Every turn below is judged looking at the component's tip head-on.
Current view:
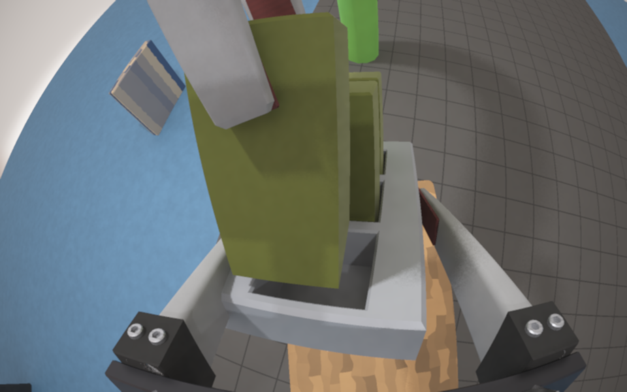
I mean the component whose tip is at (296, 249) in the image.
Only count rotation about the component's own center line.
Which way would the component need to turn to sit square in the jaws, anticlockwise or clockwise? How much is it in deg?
4° anticlockwise
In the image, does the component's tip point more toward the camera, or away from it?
Away
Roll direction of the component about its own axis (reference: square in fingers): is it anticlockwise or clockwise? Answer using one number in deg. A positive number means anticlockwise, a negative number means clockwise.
-4
